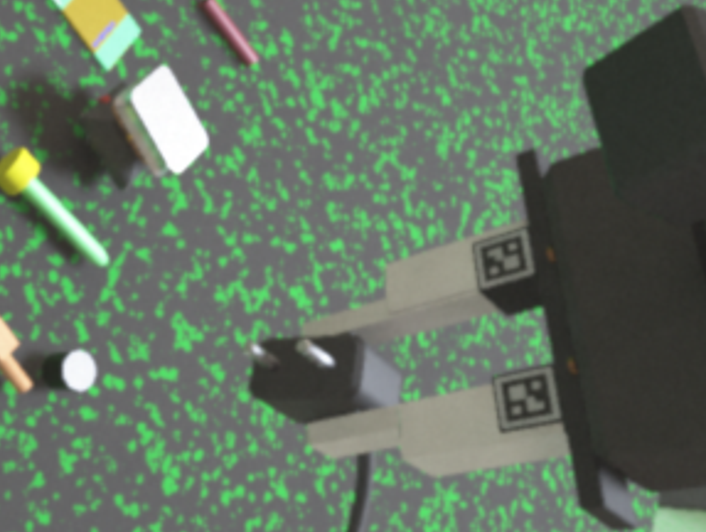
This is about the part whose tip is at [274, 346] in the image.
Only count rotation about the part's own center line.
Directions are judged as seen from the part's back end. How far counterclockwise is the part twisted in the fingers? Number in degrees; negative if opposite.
+12
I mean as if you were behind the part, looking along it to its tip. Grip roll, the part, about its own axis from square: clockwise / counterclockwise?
Counterclockwise
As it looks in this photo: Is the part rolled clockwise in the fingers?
Yes
